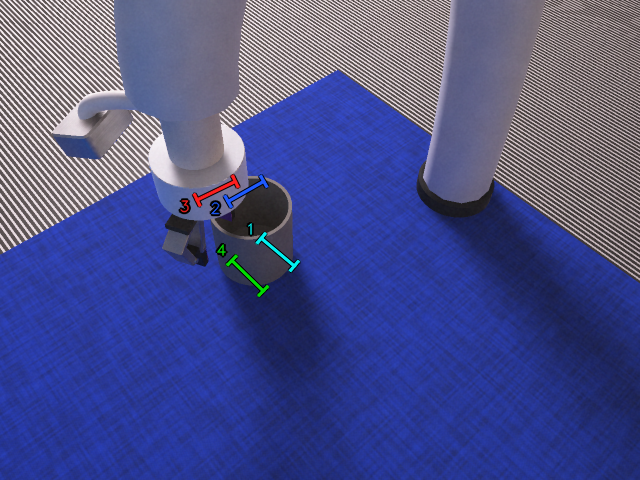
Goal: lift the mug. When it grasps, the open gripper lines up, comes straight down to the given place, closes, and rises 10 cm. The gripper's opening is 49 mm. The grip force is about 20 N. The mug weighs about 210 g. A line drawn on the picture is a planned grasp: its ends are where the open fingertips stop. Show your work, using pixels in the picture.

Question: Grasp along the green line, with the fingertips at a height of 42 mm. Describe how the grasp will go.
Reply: Open fingertips: [231, 260] and [263, 290]
Way in: a finger hits the mug at [229, 235].
Answer: A finger hits the mug on the way in.
